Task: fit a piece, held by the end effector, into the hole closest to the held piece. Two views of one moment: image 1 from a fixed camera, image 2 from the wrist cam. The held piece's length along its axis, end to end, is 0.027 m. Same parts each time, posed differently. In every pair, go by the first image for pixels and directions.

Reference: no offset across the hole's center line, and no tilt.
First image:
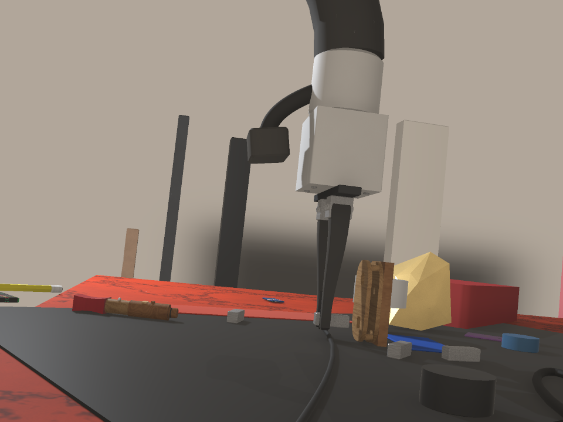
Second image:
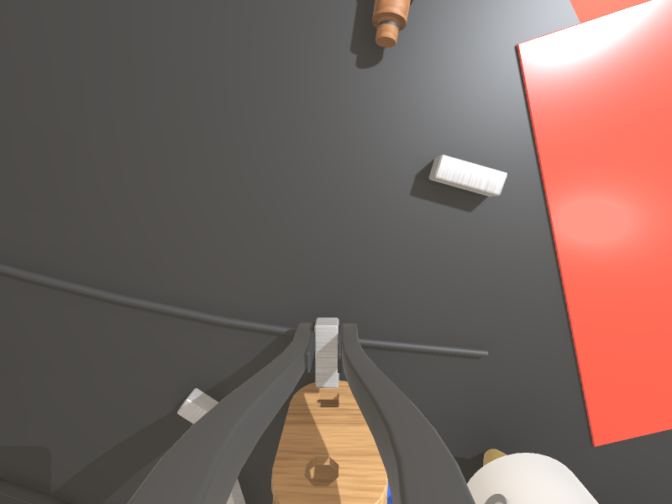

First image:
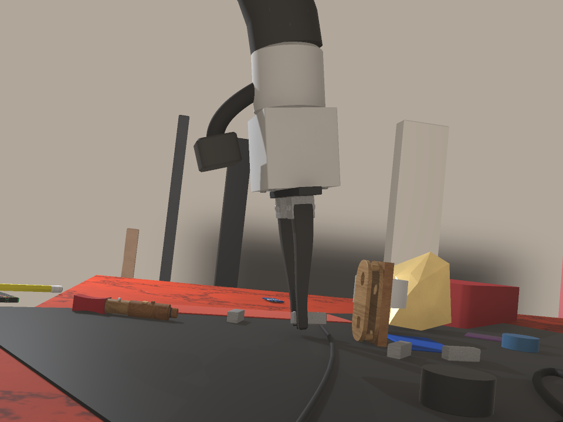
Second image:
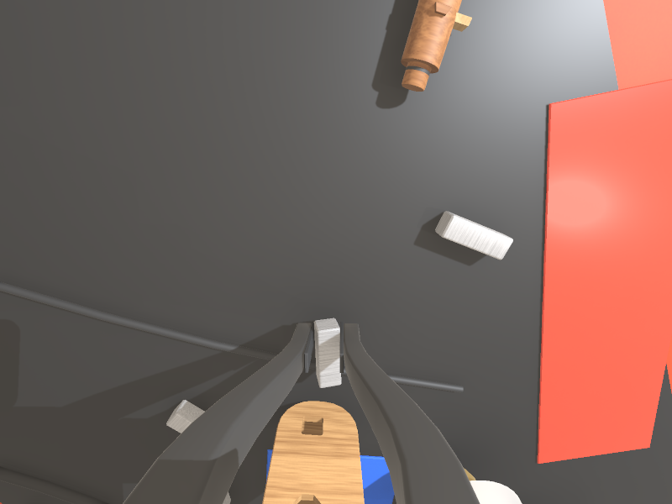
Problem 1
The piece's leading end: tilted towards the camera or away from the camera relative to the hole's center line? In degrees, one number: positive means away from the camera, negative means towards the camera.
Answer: 7
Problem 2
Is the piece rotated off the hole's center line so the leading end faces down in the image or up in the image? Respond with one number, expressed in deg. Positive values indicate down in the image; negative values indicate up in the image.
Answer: -3
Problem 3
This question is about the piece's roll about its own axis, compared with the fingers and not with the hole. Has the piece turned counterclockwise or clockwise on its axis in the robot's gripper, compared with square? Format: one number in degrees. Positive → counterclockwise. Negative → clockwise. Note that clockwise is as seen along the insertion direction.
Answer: 14
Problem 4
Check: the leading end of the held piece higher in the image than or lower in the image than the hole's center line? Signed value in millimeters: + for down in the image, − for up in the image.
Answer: 0
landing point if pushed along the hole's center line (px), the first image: (356,321)

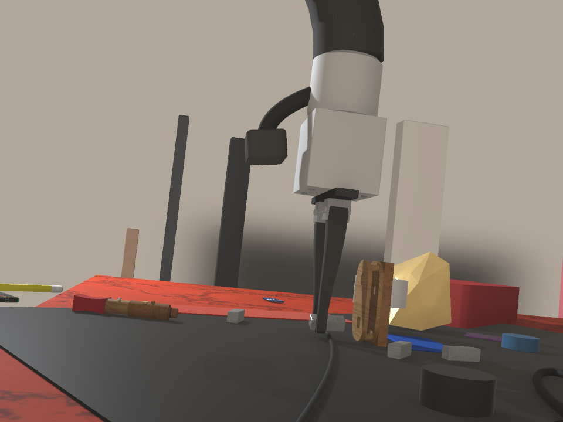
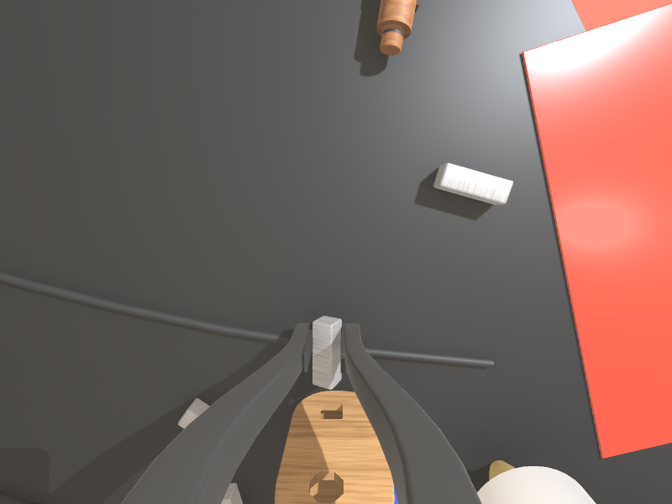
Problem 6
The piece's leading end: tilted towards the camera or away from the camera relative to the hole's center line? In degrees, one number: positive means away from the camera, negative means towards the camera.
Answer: -1
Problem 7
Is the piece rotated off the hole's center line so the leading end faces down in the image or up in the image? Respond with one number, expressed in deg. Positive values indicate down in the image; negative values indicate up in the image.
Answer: -2
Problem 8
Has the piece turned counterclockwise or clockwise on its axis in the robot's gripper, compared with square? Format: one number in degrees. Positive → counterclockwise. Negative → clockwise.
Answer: -26
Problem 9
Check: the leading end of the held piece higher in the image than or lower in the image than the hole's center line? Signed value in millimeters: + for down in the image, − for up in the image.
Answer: 2
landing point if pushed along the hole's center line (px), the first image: (358,324)

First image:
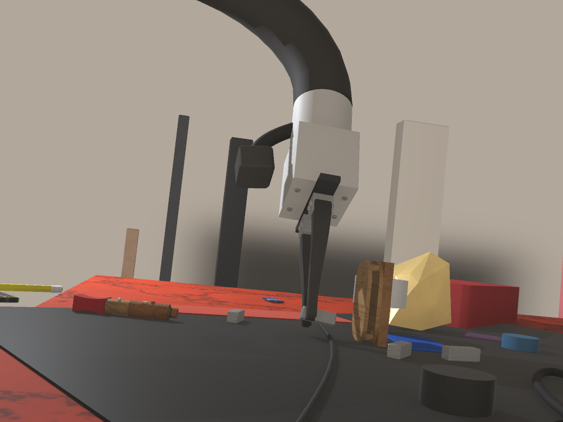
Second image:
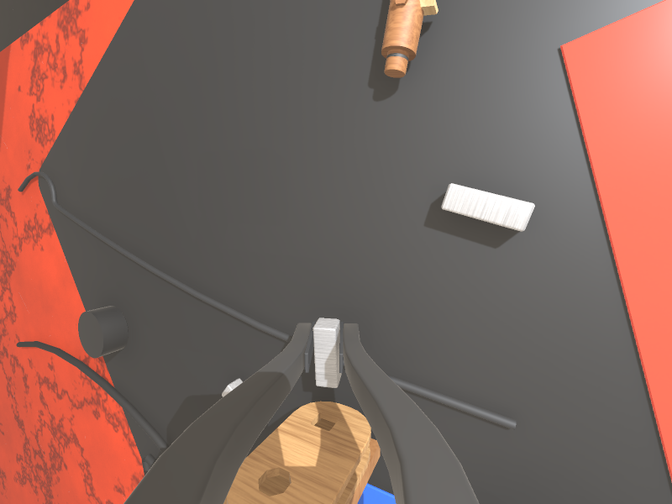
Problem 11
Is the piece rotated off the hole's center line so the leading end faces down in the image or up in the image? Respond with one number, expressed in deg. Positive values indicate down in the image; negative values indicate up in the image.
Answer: 8
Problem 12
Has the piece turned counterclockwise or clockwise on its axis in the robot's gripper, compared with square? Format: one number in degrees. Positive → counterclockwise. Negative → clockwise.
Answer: -10
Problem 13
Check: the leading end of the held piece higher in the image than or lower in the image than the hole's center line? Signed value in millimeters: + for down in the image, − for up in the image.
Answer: 0
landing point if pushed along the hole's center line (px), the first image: (357,322)

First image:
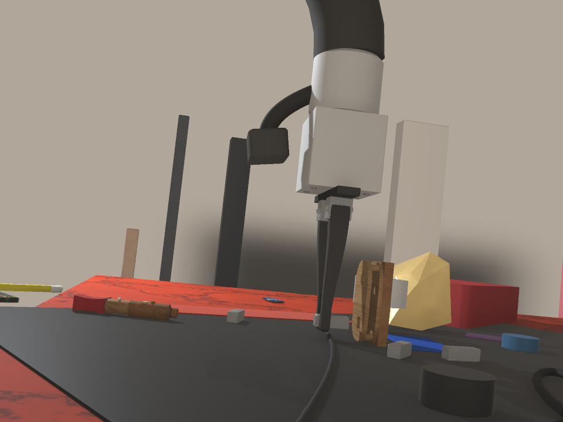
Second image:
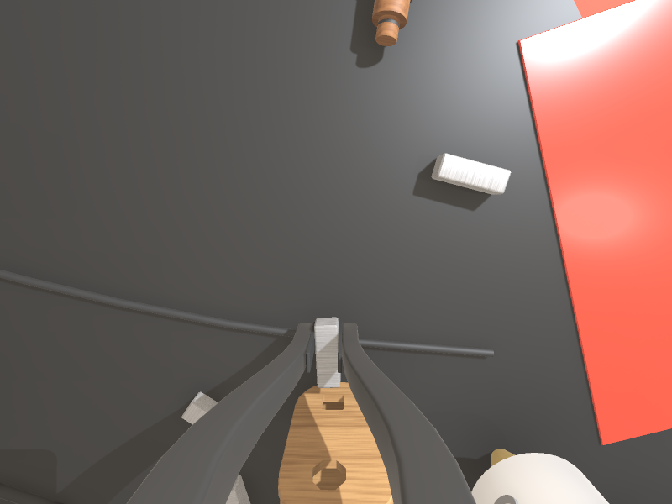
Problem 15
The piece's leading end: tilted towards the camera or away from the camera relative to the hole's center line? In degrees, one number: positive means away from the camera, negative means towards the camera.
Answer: 1
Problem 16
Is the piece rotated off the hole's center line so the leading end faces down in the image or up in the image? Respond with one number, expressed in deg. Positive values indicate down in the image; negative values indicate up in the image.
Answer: 0
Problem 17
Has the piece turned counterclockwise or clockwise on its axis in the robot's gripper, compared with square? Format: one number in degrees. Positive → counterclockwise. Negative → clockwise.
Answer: 0
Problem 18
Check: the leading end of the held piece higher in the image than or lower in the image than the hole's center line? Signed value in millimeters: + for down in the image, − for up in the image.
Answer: 1
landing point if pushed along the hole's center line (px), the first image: (358,324)
